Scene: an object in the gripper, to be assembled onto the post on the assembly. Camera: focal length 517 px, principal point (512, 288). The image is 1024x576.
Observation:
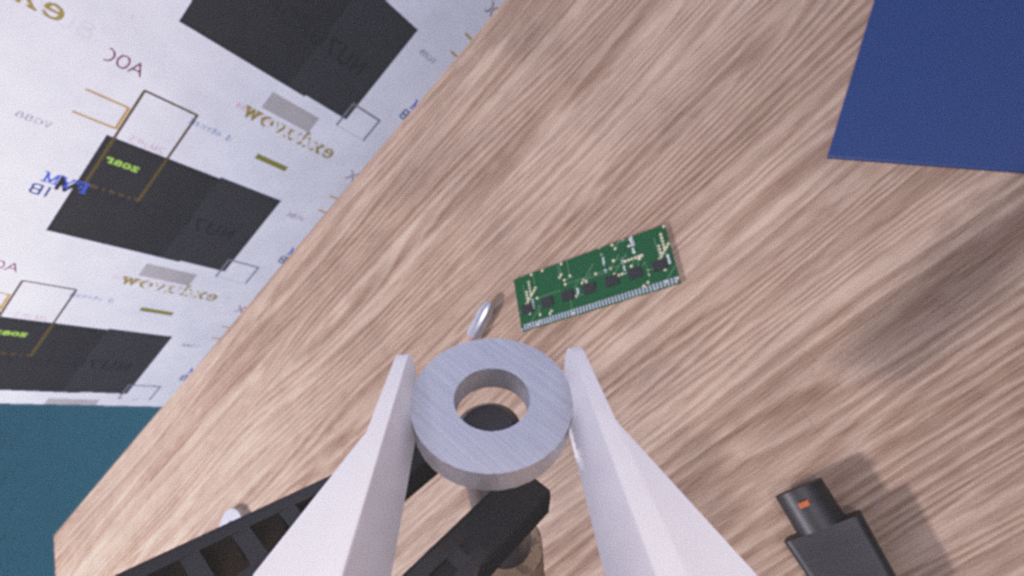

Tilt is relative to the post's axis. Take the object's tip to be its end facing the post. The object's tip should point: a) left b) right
b

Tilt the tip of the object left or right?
Right

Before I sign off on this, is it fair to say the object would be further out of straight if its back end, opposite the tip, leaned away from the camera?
No

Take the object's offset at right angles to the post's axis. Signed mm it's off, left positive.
-1.4 mm

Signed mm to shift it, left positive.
1.4 mm
